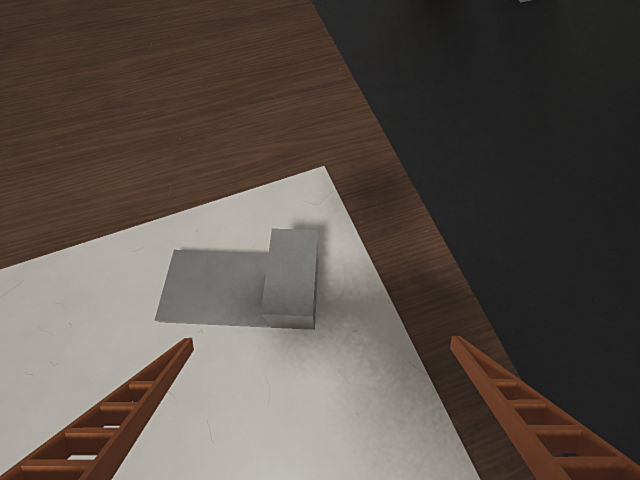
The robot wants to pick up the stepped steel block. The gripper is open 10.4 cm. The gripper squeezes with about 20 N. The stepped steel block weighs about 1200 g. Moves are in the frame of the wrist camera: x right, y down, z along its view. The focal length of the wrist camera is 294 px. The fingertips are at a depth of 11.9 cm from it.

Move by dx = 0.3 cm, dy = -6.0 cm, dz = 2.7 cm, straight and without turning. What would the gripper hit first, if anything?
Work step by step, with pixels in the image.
Path of the gripper's tip: (321, 342) to (326, 203)
Height above the table: 10.9 cm to 10.9 cm
Nothing is in the way.
Answer: Nothing
